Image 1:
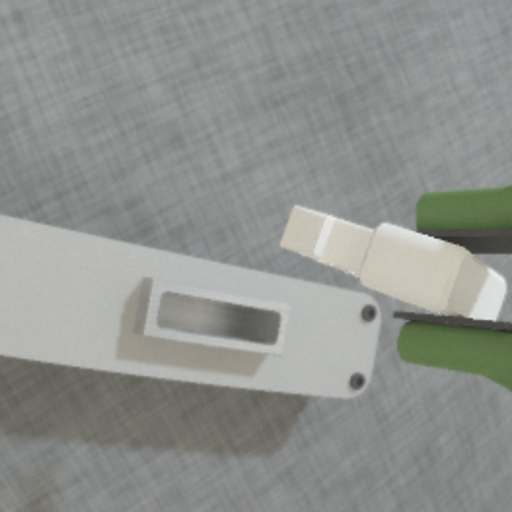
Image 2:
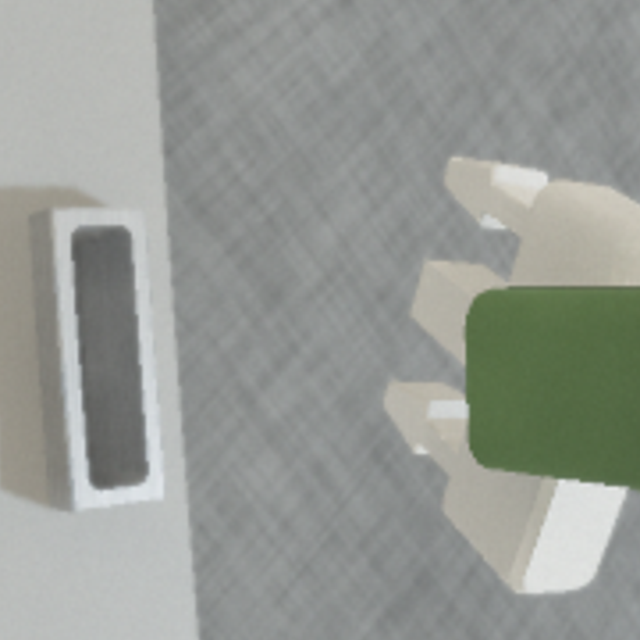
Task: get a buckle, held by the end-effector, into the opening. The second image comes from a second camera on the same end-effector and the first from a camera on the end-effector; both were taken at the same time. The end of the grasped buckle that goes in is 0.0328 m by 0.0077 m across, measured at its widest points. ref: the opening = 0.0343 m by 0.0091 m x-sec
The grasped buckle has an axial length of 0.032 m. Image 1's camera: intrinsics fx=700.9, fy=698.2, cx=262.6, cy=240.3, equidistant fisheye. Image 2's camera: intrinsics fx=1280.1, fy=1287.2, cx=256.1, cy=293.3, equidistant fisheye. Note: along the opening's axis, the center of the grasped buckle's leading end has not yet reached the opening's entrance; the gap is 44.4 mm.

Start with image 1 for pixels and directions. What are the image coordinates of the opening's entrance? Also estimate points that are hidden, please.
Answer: (221, 319)

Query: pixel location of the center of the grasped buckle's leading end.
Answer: (323, 242)

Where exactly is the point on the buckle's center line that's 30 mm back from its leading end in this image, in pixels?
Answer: (468, 291)

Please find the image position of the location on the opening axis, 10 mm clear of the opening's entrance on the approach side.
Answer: (241, 323)

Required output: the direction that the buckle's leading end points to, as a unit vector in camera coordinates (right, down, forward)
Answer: [-0.79, -0.28, 0.54]

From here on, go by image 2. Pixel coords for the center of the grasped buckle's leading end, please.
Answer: (444, 288)

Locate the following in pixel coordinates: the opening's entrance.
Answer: (109, 356)

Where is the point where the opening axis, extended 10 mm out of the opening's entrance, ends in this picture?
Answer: (147, 354)

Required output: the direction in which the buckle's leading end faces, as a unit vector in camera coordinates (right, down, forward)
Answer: [-0.36, -0.39, 0.85]

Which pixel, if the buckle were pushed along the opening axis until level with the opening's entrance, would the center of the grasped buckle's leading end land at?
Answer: (226, 313)

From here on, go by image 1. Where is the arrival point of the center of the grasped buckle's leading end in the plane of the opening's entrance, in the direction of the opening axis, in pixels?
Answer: (217, 242)

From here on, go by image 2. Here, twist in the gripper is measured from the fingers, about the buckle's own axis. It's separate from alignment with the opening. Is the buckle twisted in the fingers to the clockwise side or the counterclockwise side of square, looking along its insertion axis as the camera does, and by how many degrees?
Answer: the clockwise side, 2 degrees

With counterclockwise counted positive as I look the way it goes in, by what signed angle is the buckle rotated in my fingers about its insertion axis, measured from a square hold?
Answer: -2°

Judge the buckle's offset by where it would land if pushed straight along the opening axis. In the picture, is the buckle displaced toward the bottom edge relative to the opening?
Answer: No

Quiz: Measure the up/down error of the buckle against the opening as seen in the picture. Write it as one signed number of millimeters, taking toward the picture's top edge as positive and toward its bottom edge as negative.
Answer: +4 mm

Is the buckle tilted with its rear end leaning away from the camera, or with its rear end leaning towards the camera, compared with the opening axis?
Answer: towards

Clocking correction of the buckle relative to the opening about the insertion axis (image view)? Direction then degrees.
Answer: CCW 4 deg

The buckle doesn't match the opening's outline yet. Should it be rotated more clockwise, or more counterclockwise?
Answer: It should be rotated more counterclockwise.

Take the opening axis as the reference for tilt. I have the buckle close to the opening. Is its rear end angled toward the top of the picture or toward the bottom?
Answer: Bottom

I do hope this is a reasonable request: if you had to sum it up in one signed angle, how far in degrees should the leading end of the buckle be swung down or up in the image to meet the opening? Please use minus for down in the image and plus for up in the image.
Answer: -27°

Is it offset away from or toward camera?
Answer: Away

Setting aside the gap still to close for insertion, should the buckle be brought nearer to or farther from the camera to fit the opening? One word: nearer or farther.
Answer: nearer

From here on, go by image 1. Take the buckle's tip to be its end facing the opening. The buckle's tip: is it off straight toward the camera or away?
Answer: Toward, by 26°.

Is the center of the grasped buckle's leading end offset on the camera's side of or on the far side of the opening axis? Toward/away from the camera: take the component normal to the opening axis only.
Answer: camera's side

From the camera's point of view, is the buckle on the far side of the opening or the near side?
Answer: The near side
